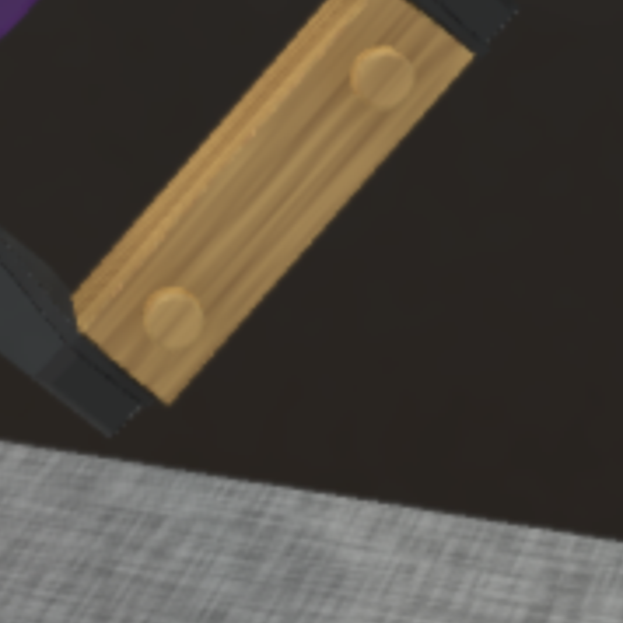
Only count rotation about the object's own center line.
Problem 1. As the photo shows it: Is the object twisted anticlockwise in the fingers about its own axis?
yes

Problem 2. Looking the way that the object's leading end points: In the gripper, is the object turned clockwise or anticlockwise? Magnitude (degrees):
clockwise, 2.5 degrees

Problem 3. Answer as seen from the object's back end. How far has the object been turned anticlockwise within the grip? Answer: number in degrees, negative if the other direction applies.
-2.5

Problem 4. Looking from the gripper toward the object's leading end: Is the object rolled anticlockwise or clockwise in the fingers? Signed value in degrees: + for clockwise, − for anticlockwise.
+2.5
